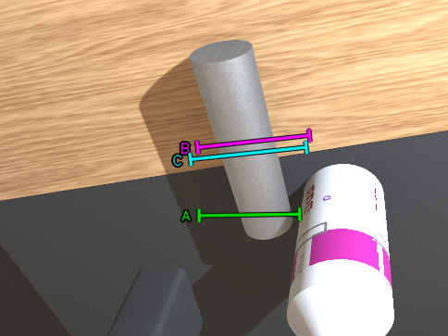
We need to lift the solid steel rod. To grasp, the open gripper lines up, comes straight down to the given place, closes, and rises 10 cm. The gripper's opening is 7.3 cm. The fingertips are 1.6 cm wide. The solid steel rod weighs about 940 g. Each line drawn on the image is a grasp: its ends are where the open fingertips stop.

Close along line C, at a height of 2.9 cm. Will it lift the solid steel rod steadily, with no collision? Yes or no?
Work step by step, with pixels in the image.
Open fingertips: (190, 159) and (306, 147)
Way in: clear.
The fingers overlap it by 0.6 cm from their tips.
They meet a corner or a slope.
That's too steep for friction to hold.
Answer: No
